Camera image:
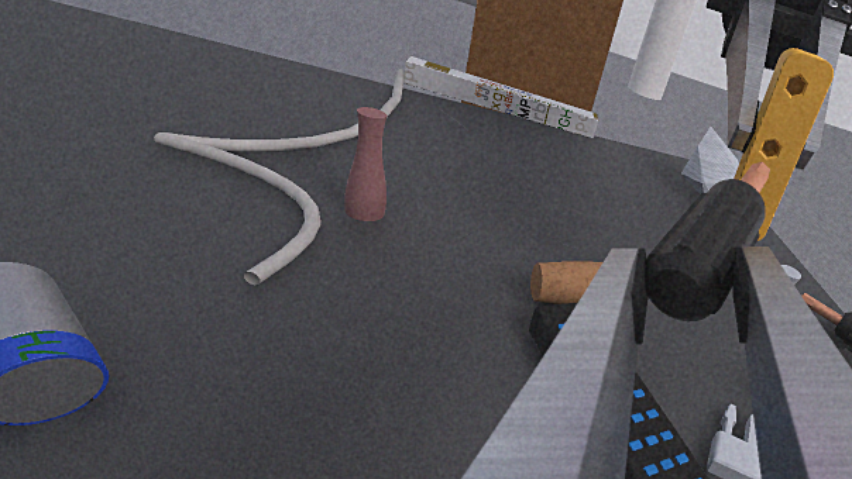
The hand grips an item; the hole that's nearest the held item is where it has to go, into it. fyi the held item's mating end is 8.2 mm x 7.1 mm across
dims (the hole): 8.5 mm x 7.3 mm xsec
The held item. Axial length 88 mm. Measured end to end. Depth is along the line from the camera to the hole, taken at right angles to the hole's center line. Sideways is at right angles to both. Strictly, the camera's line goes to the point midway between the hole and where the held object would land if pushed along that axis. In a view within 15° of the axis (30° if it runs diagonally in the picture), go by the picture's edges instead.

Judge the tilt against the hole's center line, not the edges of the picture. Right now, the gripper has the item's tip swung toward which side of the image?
Right
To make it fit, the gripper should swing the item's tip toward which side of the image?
Left
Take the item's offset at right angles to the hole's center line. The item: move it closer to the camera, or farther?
Farther
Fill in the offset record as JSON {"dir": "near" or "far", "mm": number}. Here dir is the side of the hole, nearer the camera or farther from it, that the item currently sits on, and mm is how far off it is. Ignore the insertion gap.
{"dir": "near", "mm": 6}
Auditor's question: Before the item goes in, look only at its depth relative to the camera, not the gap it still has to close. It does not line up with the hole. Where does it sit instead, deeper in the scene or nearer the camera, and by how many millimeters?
Nearer the camera, 6 mm
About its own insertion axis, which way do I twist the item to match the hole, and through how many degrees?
Clockwise, through 8 degrees.
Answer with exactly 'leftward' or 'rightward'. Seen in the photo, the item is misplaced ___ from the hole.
leftward
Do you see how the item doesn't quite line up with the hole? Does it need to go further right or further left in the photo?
It needs to go further right.
